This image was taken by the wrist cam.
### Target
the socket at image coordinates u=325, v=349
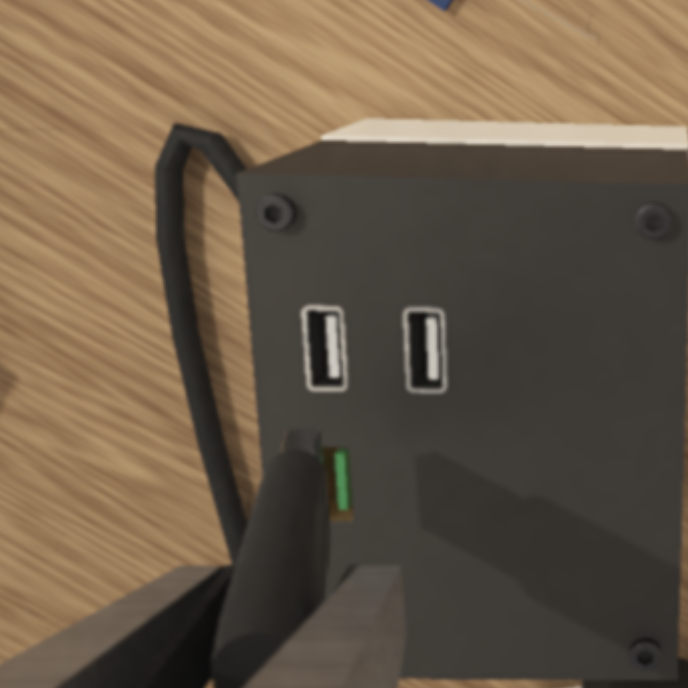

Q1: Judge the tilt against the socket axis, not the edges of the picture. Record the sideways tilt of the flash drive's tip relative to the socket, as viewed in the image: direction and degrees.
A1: Left, 15.3°

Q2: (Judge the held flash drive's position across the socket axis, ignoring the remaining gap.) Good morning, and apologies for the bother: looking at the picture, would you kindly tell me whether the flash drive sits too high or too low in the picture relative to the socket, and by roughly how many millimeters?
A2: Too low, by 13.0 mm
